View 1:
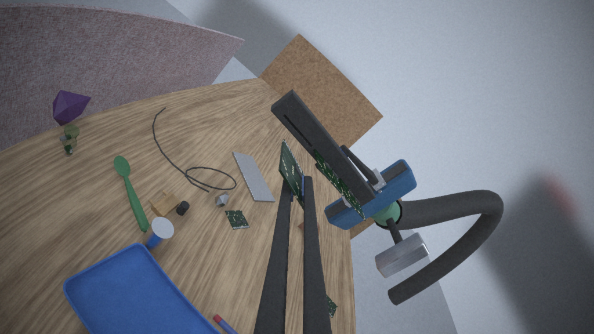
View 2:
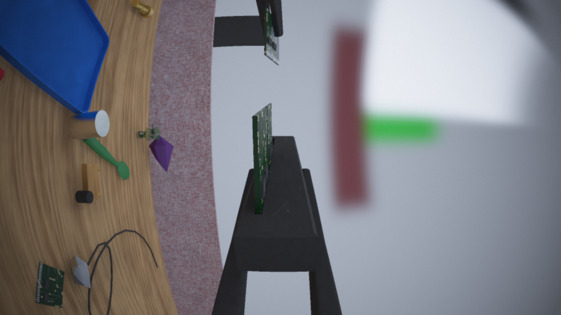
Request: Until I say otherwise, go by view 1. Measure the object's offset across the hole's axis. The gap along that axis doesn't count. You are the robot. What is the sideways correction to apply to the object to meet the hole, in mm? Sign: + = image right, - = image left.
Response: +3.8 mm

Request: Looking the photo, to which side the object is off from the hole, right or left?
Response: Left

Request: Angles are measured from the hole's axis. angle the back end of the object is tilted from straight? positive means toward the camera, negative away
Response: +3°

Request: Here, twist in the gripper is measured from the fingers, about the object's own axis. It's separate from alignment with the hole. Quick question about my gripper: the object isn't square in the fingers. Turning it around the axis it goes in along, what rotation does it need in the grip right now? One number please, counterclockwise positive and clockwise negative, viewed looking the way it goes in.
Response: -27°

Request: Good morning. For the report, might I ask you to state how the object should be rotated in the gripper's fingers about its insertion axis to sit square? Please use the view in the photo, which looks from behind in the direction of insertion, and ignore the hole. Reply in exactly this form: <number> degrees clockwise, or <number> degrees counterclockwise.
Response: 27 degrees clockwise

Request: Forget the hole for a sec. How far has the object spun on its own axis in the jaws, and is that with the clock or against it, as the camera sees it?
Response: 27 degrees against the clock

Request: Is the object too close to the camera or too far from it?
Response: Too close

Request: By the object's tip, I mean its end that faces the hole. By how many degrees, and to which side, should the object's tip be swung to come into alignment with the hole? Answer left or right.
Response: 2 degrees, left

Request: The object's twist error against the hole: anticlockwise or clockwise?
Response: The twist error is clockwise.

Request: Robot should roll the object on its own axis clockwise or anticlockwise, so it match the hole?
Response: anticlockwise
